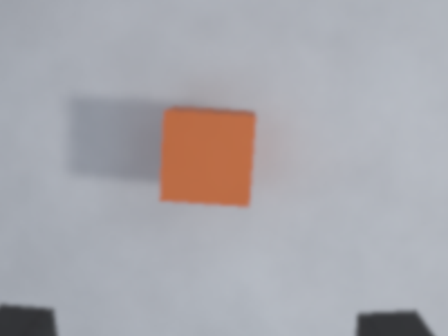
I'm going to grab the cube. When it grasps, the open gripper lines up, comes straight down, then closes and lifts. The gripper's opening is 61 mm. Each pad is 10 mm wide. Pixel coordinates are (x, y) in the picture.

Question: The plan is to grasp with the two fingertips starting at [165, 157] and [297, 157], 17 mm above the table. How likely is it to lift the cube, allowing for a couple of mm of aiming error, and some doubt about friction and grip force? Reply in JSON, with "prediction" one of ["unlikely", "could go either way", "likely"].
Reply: {"prediction": "could go either way"}
